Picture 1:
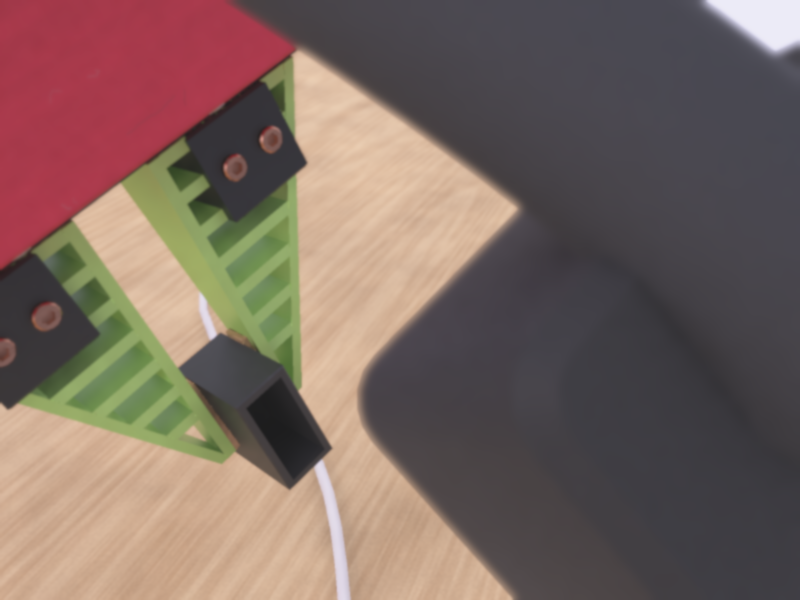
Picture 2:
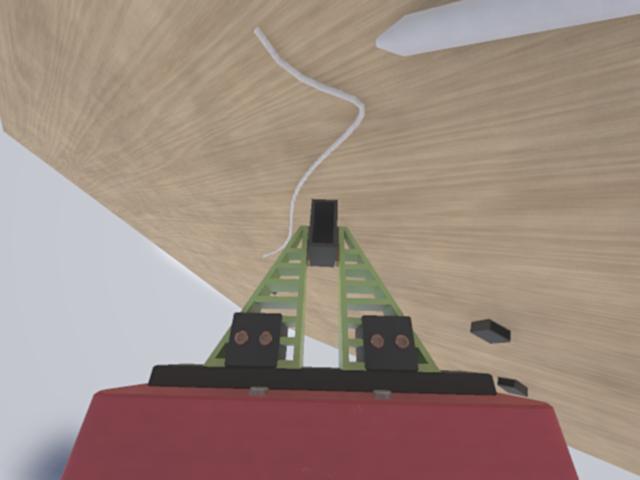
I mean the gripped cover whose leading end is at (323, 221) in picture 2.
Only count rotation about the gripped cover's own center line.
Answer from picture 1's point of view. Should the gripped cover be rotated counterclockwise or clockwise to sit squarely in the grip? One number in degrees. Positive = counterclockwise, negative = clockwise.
2

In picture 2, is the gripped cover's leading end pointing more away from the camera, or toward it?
toward

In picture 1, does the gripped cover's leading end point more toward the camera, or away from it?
toward

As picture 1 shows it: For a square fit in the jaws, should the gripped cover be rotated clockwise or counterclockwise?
counterclockwise
